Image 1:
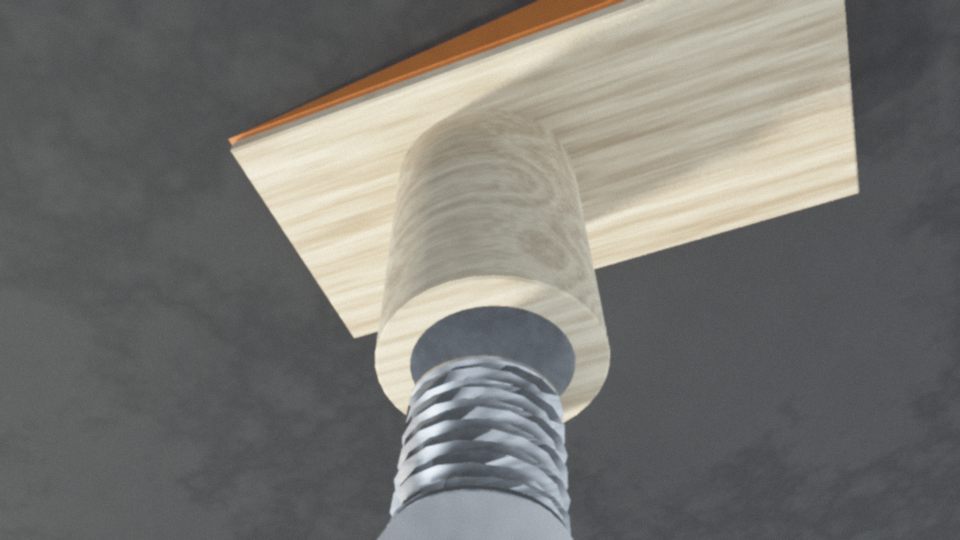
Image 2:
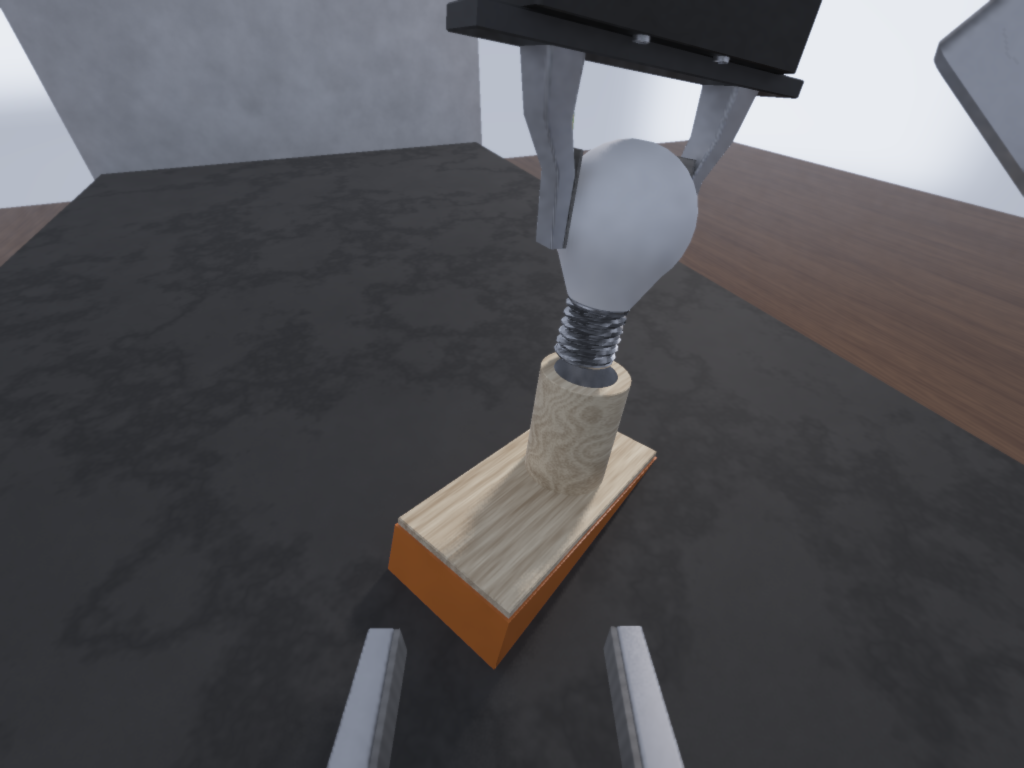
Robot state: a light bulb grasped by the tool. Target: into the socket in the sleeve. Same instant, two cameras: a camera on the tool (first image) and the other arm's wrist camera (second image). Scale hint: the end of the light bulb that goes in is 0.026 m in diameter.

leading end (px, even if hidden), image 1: [485, 407]
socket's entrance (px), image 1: [492, 367]
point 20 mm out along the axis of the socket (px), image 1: [495, 467]
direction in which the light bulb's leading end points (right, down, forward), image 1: [0.05, -0.62, 0.78]
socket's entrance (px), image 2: [585, 371]
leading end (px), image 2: [583, 356]
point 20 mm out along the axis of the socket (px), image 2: [595, 327]
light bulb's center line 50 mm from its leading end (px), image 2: [616, 237]
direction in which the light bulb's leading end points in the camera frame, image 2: [-0.17, 0.85, 0.49]
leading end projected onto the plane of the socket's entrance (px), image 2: [581, 365]
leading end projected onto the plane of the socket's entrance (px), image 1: [485, 387]

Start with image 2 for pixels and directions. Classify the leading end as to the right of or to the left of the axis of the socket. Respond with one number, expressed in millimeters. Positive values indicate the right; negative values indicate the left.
-2.4

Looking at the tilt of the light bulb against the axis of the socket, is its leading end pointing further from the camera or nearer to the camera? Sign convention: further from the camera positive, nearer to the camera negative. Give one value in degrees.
-1

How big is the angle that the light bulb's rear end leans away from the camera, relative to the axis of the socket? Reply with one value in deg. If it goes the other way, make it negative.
1

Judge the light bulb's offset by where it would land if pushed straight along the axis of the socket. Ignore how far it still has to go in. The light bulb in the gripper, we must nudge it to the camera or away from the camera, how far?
To the camera, 4.3 mm.
